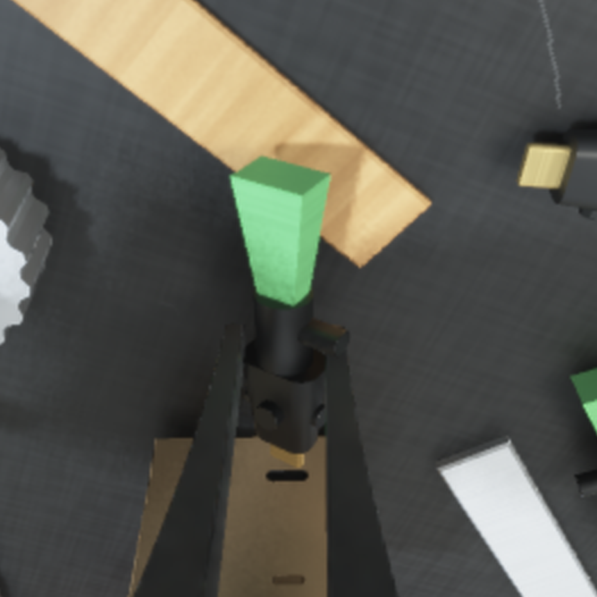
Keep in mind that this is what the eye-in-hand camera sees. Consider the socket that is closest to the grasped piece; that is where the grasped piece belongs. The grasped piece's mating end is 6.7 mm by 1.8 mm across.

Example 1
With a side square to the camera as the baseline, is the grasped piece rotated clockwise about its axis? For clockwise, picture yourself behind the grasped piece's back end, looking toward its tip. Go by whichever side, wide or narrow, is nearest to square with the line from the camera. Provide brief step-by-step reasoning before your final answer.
Across its tip, its midline runs from (271, 451) to (302, 466)
Square to the camera, that would run from (268, 459) to (305, 458)
So it's rolled about 34° clockwise
So: yes
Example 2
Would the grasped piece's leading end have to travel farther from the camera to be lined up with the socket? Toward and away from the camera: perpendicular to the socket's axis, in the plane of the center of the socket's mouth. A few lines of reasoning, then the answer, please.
Tip at (286, 458), socket at (287, 475)
Gap along the axis ≈ 6.0 mm
Pushed straight in, it lands at (287, 481)
Its miss has a component of 6.3 px closer to the camera
Scale that way ≈ 4.13 px/mm
Offset = 6.3 / 4.13 = 1.5 mm
So: yes
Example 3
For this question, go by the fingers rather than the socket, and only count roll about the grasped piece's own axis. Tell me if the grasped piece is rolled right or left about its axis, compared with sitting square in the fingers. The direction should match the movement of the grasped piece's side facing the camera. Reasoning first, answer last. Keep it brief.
Across its tip, its midline runs from (271, 451) to (302, 466)
Square in the fingers, that would run from (268, 458) to (305, 459)
So it's rolled about 31° left
So: left
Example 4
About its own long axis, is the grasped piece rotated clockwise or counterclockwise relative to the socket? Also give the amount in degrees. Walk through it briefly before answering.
Across its tip, its midline runs from (271, 451) to (302, 466)
Matched to the socket, that would run from (268, 458) to (305, 458)
So it's rolled about 33° clockwise
So: 33° clockwise
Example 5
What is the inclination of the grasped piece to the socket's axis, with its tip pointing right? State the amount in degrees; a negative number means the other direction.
0
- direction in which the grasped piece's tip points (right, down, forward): [0.03, 0.81, 0.58]
